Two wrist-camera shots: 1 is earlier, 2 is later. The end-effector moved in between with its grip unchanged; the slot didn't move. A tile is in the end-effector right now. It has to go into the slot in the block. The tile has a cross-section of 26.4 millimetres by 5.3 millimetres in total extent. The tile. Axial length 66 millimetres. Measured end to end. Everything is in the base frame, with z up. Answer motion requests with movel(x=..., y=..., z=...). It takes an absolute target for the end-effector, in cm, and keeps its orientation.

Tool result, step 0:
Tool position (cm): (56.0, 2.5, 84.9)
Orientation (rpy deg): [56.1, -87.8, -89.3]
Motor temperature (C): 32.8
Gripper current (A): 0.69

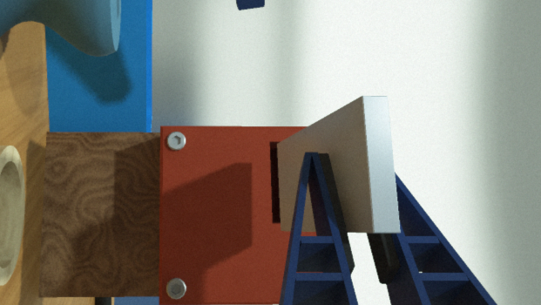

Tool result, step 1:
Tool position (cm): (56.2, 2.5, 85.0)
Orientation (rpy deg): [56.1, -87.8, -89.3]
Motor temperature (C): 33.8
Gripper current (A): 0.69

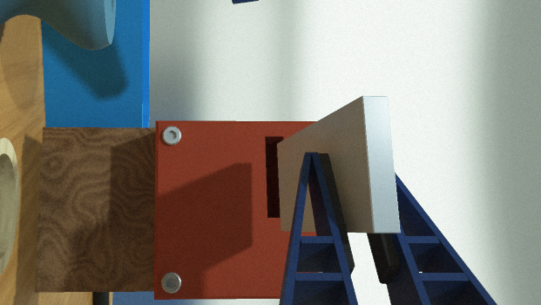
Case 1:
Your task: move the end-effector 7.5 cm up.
movel(x=56.2, y=2.5, z=92.5)

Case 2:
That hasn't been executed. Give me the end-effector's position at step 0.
(56.0, 2.5, 84.9)

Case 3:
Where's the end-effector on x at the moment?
56.2 cm
